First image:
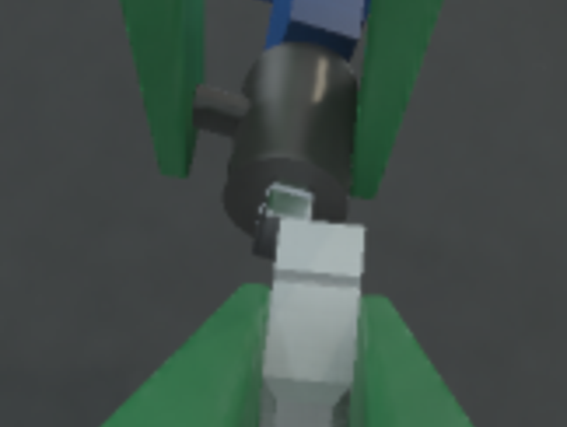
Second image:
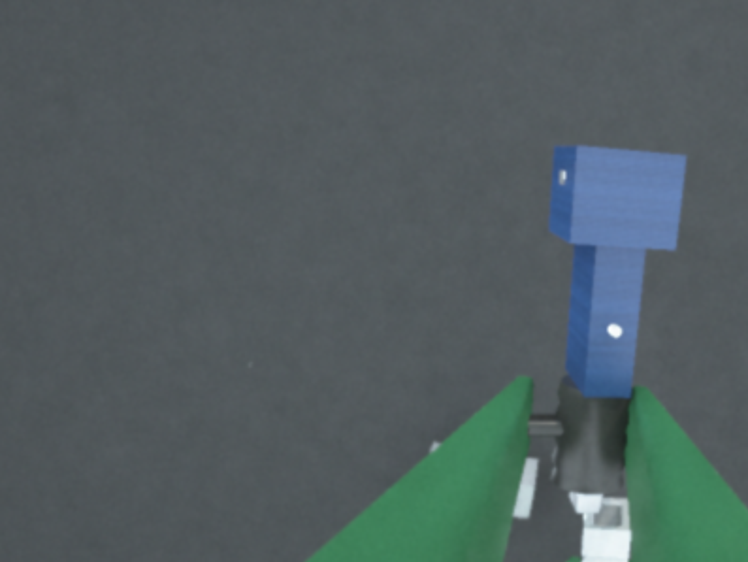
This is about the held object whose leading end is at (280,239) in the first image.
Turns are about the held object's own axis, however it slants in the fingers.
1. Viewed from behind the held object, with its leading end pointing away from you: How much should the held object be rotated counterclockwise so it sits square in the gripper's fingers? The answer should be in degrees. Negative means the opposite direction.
-13
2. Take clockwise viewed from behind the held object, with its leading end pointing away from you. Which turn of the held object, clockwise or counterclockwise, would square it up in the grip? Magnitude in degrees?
13 degrees clockwise
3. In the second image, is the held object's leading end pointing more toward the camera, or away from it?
away
